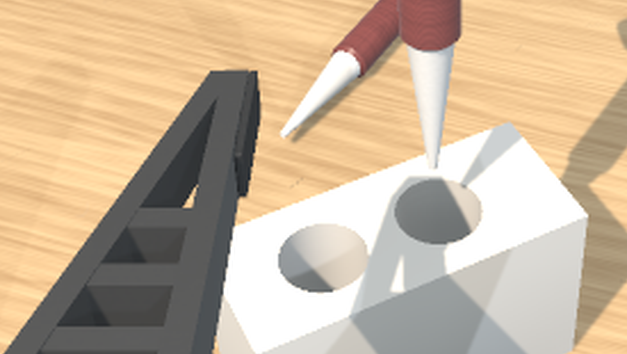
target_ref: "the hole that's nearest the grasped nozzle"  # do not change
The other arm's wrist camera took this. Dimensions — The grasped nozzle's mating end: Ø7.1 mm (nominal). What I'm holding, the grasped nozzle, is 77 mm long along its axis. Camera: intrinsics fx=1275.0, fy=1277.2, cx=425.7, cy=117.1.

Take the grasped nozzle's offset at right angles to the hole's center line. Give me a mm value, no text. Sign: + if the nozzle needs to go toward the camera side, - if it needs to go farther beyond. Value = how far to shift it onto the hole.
-1

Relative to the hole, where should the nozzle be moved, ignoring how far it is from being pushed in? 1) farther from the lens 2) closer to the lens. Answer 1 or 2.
1

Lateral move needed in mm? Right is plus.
1 mm

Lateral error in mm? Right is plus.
-1 mm

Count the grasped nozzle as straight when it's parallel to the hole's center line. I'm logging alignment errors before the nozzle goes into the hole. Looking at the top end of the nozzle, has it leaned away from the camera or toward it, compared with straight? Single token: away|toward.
away
